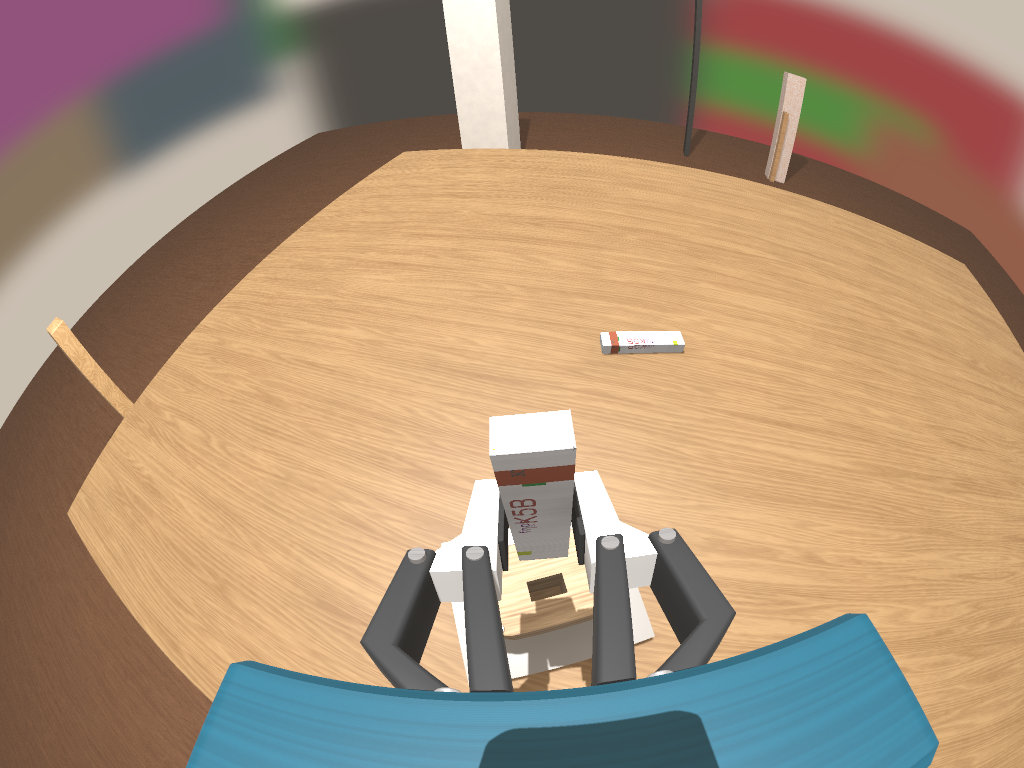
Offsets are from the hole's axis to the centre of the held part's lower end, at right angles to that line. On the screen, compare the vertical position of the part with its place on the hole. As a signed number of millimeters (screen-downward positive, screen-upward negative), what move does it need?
+4 mm
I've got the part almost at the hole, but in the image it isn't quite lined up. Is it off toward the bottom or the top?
top
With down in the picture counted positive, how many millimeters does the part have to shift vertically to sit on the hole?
4 mm
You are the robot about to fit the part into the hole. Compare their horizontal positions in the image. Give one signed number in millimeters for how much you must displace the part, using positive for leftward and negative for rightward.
-2 mm
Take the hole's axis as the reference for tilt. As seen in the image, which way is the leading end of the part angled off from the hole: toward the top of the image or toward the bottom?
bottom
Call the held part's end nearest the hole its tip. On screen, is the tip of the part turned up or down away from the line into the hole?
down
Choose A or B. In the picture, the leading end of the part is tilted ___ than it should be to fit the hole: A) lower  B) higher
A
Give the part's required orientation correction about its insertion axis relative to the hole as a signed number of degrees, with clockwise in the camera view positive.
-10.9°
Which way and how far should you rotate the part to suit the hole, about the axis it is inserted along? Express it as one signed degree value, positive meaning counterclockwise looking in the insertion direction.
+10.9°
